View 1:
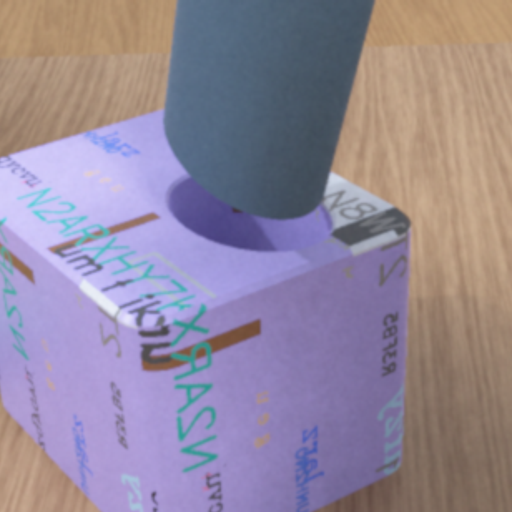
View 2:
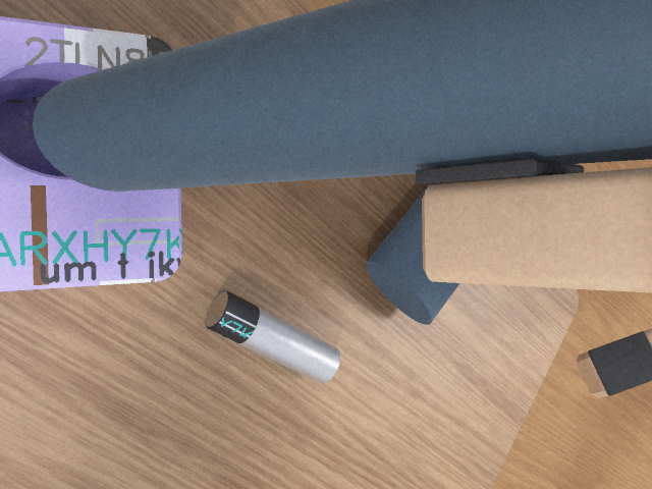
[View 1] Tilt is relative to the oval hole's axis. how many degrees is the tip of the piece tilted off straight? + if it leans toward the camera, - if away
-16°
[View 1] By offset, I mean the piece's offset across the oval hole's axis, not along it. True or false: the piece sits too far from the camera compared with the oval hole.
False
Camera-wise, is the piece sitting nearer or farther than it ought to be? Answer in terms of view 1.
nearer
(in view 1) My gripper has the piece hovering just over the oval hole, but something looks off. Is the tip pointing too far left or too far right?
Too far left.
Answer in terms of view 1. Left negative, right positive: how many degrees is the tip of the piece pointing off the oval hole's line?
-11°
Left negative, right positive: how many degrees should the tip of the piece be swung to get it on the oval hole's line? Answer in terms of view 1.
11°
